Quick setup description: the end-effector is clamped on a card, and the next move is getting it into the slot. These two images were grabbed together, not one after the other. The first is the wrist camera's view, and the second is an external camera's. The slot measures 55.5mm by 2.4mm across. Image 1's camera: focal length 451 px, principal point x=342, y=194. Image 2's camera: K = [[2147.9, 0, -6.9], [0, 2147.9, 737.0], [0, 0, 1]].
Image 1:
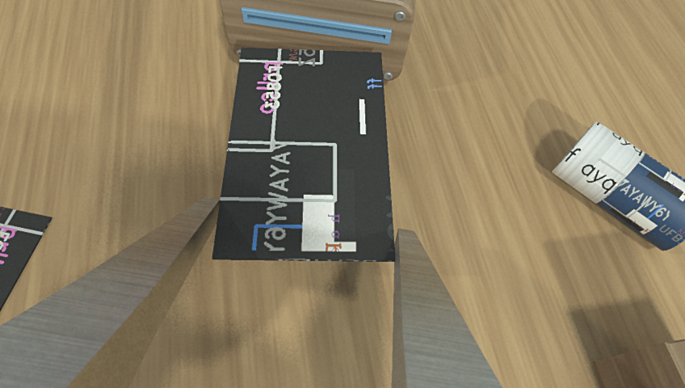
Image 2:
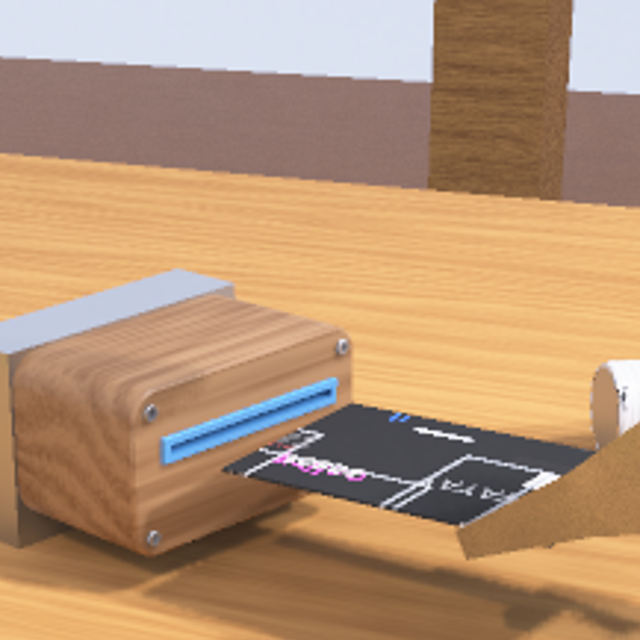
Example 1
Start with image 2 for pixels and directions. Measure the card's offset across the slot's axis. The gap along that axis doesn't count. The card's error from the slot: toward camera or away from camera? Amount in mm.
Away from camera, 1.0 mm.
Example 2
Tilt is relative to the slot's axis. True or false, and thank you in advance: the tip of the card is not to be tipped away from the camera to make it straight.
False
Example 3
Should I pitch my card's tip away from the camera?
Yes.
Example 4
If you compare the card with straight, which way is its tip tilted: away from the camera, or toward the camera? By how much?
Toward the camera, 7.7 degrees
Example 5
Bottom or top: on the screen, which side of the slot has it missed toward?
bottom
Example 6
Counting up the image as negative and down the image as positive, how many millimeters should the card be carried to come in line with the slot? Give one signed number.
-0.9 mm
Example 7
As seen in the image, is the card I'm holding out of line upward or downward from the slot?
downward
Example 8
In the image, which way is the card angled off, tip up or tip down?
Tip down
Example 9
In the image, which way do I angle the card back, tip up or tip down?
Tip up
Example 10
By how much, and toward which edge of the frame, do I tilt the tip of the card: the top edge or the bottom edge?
4.8° toward the top edge
